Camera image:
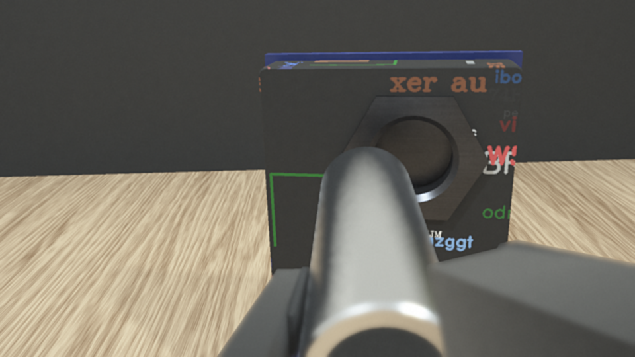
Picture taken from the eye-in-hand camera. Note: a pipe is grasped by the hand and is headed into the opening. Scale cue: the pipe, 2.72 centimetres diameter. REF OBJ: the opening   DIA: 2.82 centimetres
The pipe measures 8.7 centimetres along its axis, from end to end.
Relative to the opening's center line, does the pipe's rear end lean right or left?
right

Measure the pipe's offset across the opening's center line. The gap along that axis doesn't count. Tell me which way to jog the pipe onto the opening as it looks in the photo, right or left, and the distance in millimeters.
Right, 14 millimeters

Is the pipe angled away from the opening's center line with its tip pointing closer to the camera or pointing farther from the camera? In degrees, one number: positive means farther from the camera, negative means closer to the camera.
1.3

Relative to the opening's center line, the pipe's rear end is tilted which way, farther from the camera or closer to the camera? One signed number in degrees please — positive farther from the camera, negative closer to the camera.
-1.3

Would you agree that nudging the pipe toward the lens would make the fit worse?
No

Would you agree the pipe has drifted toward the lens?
No
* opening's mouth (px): (412, 160)
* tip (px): (365, 190)
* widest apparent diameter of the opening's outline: 80 px
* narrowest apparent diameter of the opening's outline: 75 px
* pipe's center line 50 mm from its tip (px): (373, 268)
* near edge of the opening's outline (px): (419, 121)
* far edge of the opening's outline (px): (406, 196)
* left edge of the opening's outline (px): (373, 154)
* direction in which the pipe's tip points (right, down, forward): [0.05, -0.32, 0.95]
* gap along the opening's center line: 33 mm
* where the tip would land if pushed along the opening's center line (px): (374, 158)
